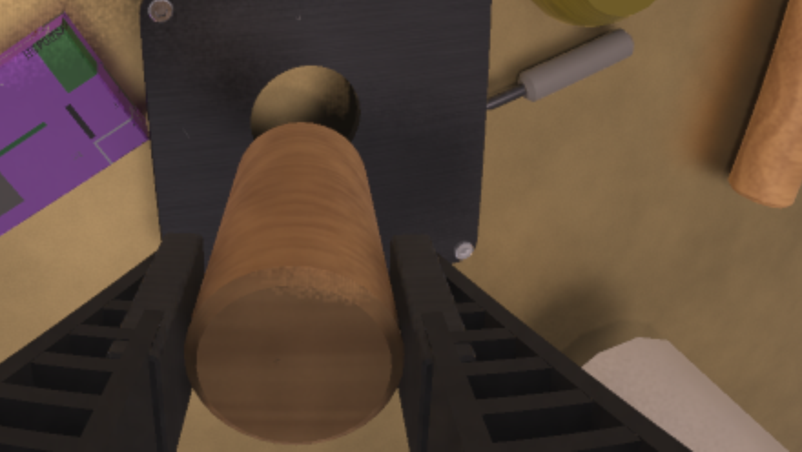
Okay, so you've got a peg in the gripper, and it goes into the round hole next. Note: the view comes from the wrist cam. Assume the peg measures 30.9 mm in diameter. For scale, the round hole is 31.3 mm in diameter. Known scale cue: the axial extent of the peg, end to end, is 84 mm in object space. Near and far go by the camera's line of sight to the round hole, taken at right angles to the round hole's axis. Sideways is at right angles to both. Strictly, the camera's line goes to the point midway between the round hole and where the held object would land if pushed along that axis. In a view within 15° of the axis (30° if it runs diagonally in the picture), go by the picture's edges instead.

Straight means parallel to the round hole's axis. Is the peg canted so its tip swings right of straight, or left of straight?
Right
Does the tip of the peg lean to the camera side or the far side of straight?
It leans to the far side, by 15.4°.
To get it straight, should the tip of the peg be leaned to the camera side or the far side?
Lean it 15.4° to the camera side.
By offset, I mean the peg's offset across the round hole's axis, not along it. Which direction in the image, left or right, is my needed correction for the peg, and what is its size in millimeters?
Right, 9.3 mm
